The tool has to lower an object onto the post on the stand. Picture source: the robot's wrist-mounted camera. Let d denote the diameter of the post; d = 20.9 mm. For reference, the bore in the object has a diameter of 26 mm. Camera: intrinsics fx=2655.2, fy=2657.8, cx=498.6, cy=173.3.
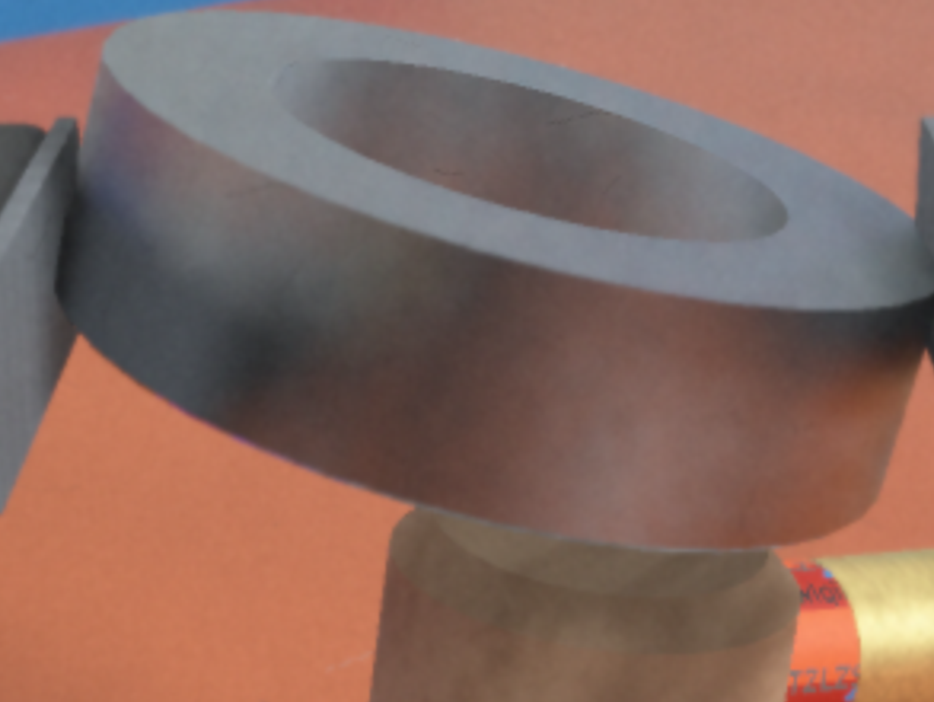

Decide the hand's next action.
Tilt the object's upper end 7.3 deg to the left, pivoting on its lower end. Move the object 7.6 mm to the right. Then guide it straight on.
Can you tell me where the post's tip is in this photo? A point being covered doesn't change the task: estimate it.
(600, 527)
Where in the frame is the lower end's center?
(470, 364)
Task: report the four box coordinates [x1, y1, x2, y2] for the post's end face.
[435, 466, 767, 596]
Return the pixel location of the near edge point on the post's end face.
(596, 592)
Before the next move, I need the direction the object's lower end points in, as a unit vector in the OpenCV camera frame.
[-0.25, 0.94, 0.24]
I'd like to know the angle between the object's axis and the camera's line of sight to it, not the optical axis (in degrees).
72.1
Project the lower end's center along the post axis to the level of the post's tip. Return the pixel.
(451, 508)
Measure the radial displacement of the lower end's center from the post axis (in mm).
7.6
